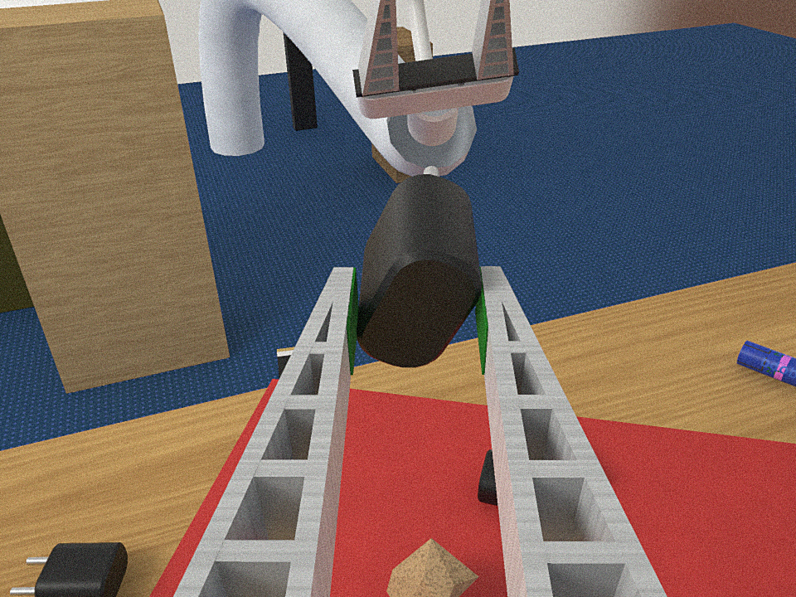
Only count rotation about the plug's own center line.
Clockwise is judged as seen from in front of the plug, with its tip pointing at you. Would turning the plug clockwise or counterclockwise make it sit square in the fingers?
Clockwise

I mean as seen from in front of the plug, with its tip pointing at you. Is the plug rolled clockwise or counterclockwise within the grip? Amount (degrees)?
Counterclockwise, 26.0°
